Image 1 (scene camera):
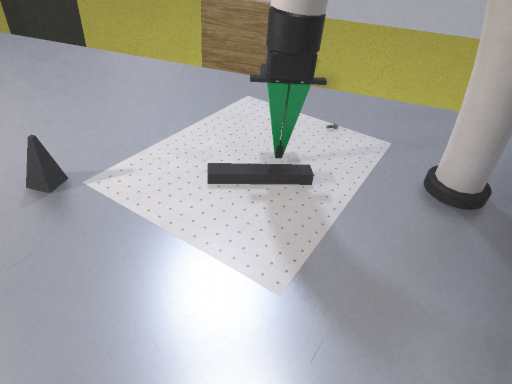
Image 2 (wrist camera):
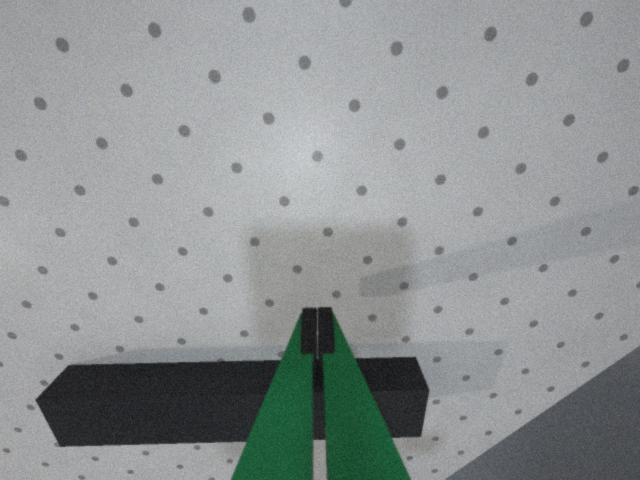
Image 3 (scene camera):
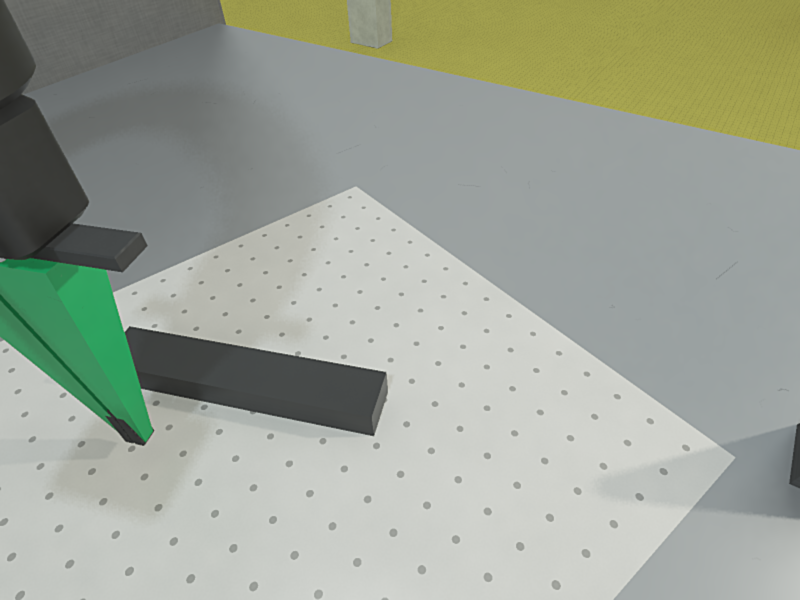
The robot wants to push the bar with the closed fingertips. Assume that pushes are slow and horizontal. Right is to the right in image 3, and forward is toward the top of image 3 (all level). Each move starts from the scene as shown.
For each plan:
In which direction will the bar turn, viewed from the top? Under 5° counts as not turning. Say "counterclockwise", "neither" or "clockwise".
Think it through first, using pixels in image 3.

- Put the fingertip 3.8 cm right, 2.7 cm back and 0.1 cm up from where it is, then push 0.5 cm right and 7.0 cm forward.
Center of mass: (243, 377)
Path: (201, 486) to (245, 364)
The line of the push goes through the center of mass.
That leaves almost no lever to turn it.
Answer: neither

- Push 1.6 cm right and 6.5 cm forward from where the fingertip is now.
Center of mass: (243, 377)
Path: (140, 436) to (208, 335)
Looking along the push, its line passes 3.3 cm left of the center of mass.
Pushing on the left turns it clockwise.
Answer: clockwise

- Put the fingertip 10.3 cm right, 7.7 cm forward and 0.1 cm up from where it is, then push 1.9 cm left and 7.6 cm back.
Center of mass: (243, 377)
Path: (358, 317) to (311, 430)
Looking along the push, its line passes 4.9 cm left of the center of mass.
Pushing on the left turns it clockwise.
Answer: clockwise

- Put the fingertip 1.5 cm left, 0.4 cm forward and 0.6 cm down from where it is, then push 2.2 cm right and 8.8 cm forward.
Center of mass: (243, 377)
Path: (117, 436) to (207, 310)
Looking along the push, its line passes 4.9 cm left of the center of mass.
Pushing on the left turns it clockwise.
Answer: clockwise

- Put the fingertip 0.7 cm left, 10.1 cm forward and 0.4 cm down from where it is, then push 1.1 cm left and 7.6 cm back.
Center of mass: (243, 377)
Path: (188, 297) to (124, 398)
Looking along the push, its line passes 5.9 cm right of the center of mass.
Pushing on the right turns it counterclockwise.
Answer: counterclockwise

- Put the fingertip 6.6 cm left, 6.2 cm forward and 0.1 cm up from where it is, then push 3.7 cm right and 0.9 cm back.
Center of mass: (243, 377)
Path: (66, 340) to (123, 351)
The line of the push goes through the center of mass.
That leaves almost no lever to turn it.
Answer: neither

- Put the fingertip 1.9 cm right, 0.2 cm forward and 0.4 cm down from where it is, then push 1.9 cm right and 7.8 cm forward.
Center of mass: (243, 377)
Path: (182, 435) to (252, 321)
Looking along the push, its line passes 1.5 cm left of the center of mass.
Pushing on the left turns it clockwise.
Answer: clockwise

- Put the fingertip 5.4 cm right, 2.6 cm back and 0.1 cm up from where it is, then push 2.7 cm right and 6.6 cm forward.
Center of mass: (243, 377)
Path: (235, 485) to (313, 367)
Looking along the push, its line passes 3.4 cm right of the center of mass.
Pushing on the right turns it counterclockwise.
Answer: counterclockwise
